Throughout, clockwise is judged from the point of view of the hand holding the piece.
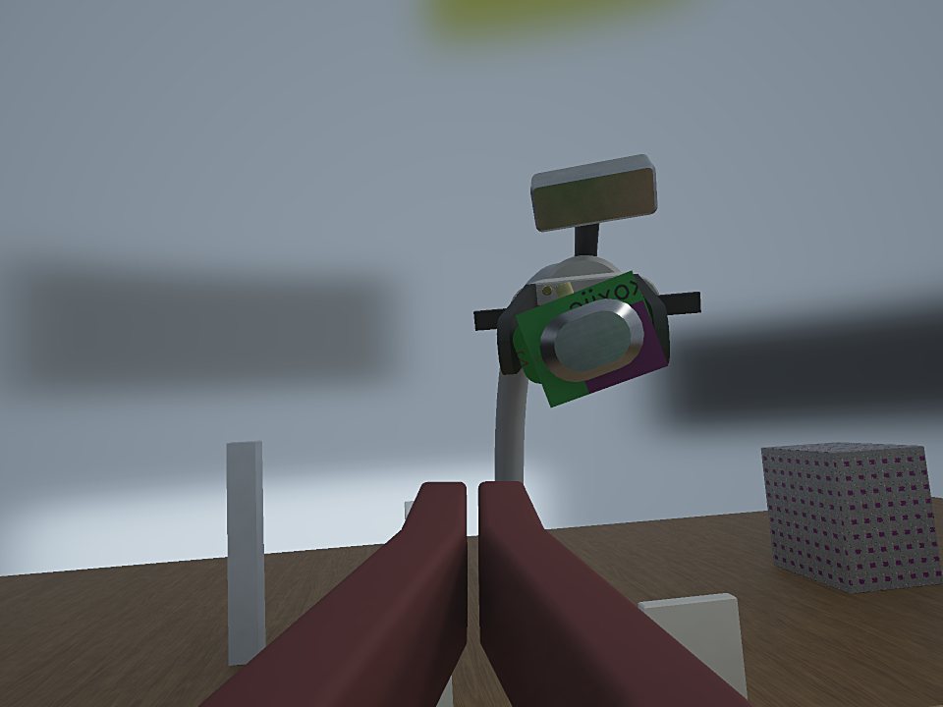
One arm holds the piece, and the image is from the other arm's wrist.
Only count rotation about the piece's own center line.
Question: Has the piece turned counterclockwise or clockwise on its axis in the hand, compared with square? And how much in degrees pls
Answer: 16° clockwise
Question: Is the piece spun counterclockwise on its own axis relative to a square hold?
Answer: No
